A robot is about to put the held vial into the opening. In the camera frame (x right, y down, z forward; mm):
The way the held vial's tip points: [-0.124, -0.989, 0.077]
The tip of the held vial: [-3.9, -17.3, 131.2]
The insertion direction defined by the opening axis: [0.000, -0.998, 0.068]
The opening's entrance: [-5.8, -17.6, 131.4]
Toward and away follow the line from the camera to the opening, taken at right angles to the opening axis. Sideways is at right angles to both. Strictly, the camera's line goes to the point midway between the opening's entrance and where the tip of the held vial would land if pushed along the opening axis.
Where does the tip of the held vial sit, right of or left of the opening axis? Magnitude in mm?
1.9 mm right
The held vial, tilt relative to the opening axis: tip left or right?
Left
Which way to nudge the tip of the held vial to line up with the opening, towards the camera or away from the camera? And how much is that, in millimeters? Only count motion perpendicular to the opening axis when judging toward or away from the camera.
0.3 mm away
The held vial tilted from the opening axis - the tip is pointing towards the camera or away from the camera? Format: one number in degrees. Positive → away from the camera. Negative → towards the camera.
+1
